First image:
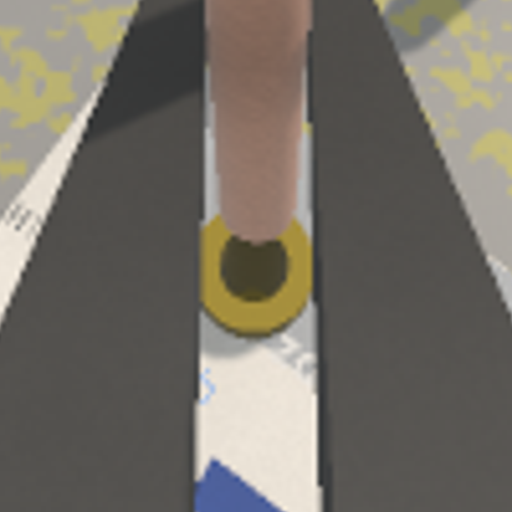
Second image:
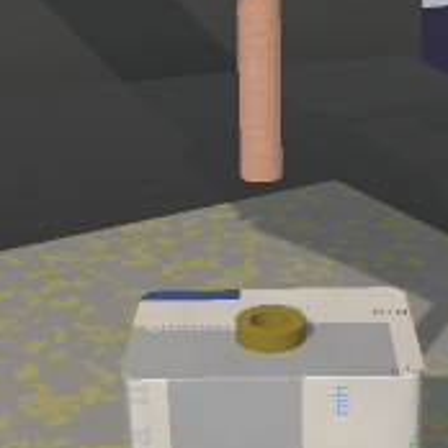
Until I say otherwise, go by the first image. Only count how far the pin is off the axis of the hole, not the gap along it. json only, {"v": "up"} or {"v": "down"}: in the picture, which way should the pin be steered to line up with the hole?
{"v": "up"}
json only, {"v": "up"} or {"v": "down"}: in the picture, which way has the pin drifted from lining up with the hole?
{"v": "down"}
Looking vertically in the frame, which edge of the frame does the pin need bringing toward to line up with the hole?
The top edge
